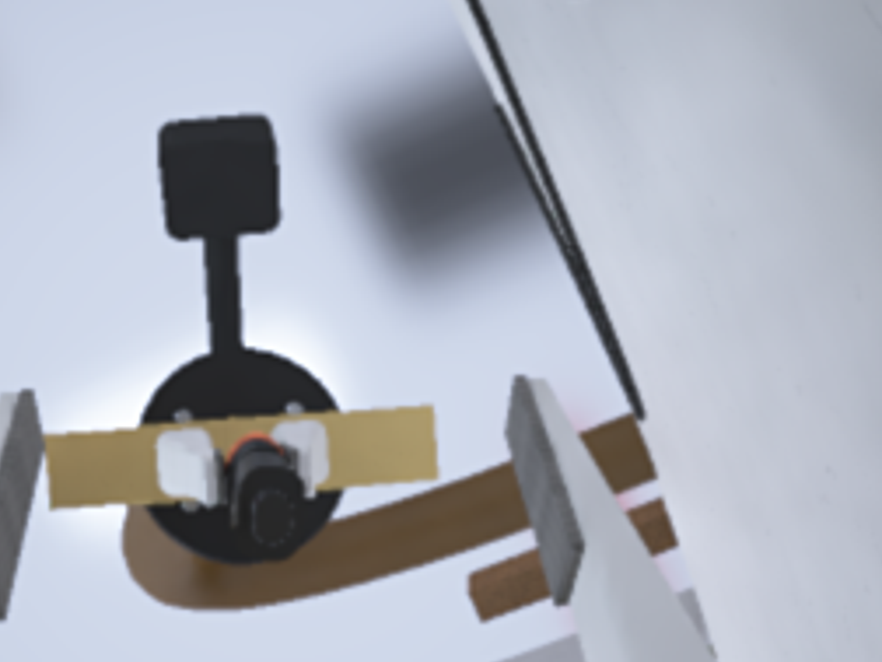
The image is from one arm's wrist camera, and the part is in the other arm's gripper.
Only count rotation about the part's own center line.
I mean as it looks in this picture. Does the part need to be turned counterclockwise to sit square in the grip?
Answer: yes
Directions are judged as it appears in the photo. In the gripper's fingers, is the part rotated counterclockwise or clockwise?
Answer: clockwise
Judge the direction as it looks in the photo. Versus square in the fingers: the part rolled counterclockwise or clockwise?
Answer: clockwise
